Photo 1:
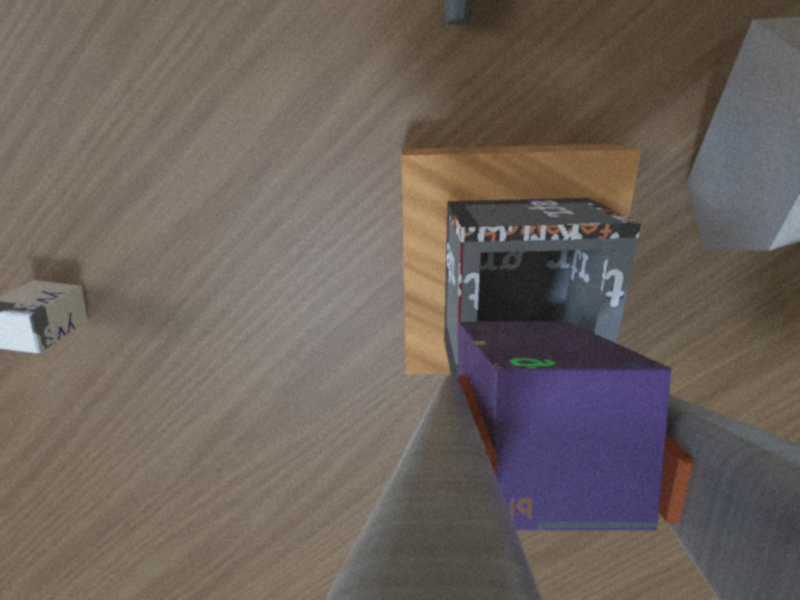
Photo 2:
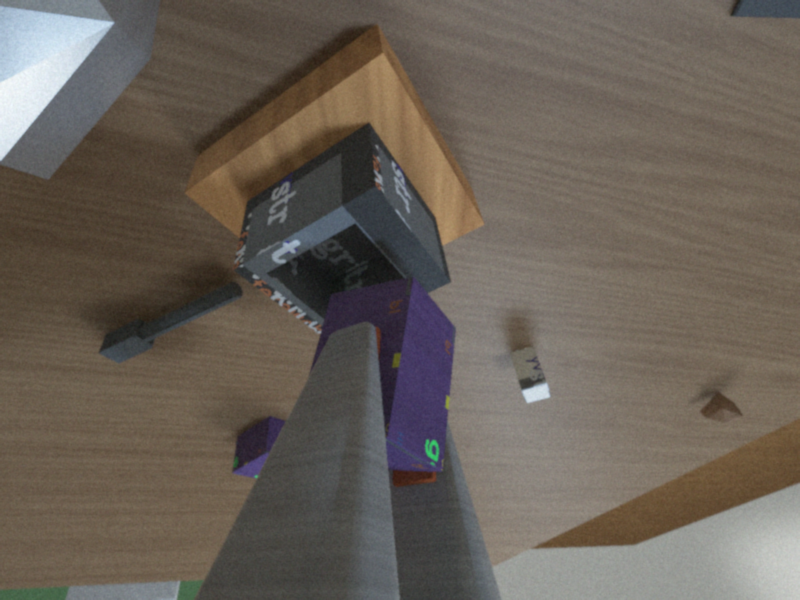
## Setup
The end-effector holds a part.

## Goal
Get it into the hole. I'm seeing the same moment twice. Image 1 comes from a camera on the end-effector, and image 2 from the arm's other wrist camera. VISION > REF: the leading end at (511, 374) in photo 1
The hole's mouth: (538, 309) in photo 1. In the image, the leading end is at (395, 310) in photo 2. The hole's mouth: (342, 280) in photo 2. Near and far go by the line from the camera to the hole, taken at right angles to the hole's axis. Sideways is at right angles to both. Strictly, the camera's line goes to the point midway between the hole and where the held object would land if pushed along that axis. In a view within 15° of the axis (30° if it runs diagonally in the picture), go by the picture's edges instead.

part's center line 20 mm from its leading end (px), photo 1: (535, 402)
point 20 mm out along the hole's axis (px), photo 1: (563, 346)
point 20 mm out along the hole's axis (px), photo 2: (343, 331)
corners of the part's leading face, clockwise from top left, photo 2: (331, 293), (413, 275), (456, 327), (380, 337)
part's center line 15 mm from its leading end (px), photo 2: (387, 355)
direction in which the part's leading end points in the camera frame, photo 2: [0.15, -0.84, 0.52]
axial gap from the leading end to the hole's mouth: 1.25 cm
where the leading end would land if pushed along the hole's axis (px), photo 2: (391, 280)
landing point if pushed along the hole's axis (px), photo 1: (500, 349)
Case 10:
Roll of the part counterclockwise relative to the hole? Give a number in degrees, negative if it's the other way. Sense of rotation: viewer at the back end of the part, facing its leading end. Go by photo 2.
-1
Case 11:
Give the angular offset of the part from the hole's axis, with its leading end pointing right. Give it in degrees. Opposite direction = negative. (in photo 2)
14
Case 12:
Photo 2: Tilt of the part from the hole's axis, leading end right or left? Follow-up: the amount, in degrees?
right, 14°
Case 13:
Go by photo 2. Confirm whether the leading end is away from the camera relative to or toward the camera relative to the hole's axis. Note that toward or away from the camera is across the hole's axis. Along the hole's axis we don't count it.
away
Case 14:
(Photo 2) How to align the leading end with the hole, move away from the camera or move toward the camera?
toward
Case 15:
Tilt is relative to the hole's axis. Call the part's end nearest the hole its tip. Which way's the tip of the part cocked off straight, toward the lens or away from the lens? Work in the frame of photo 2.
Toward
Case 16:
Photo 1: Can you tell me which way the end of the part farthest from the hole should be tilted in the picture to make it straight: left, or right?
Left
